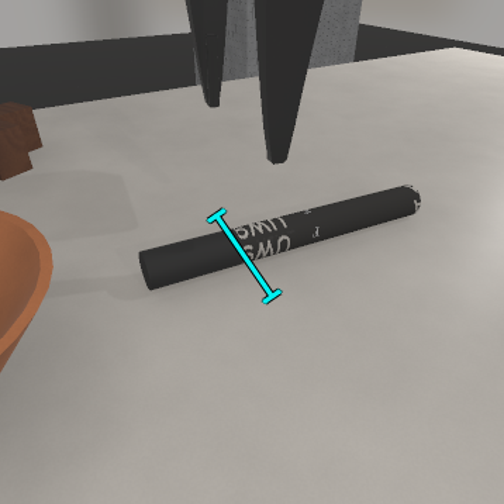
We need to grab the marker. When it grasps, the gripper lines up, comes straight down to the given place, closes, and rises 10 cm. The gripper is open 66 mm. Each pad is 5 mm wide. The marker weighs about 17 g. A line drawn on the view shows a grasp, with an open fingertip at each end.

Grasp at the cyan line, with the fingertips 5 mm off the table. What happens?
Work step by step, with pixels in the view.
Open fingertips: [216, 215] and [272, 296]
Way in: clear.
The fingers overlap it by 11 mm from their tips.
Width at the pads: 16 mm
Once gripped, the pads press on it head-on.
Weight: about 17 g
Center of mass: [293, 230], 29 mm horizontally from the middle of where it's gripped
The pads can hold that.
Answer: It's held firmly, and lifts cleanly.
